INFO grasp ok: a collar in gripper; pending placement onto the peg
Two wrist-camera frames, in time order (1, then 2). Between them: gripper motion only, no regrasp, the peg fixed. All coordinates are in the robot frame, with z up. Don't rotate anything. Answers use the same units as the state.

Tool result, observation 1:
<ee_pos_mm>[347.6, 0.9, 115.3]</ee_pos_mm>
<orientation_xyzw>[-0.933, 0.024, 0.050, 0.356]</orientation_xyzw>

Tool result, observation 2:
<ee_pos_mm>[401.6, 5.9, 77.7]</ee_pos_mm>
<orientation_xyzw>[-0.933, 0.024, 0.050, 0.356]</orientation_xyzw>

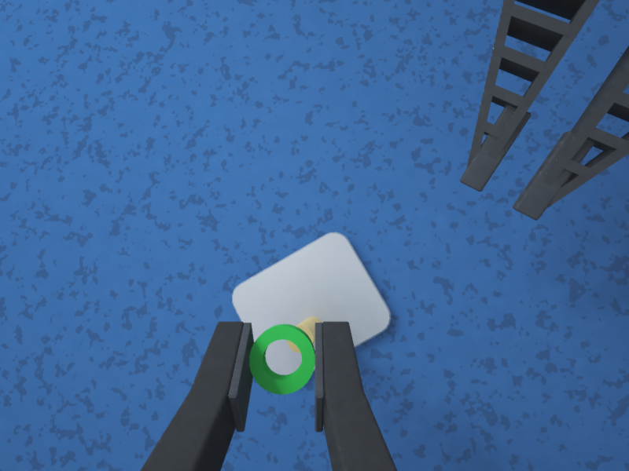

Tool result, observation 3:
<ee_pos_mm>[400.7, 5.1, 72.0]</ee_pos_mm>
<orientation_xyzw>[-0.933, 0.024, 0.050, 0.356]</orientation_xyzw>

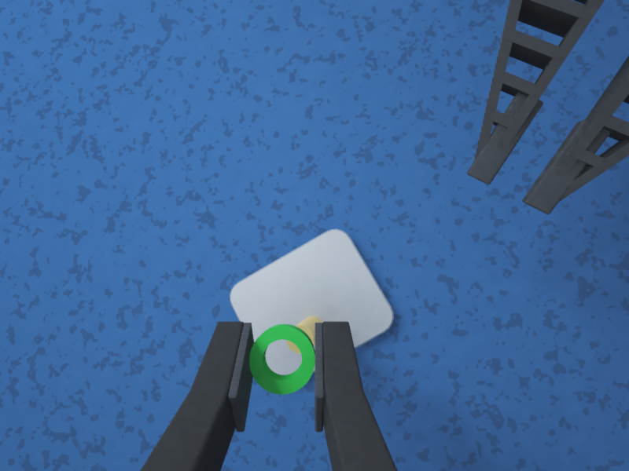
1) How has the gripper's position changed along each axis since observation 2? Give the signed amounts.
[-0.9, -0.8, -5.7]
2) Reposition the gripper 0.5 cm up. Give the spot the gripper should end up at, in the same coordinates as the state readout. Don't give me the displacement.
[400.7, 5.1, 77.0]
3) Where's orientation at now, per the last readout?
[-0.933, 0.024, 0.050, 0.356]
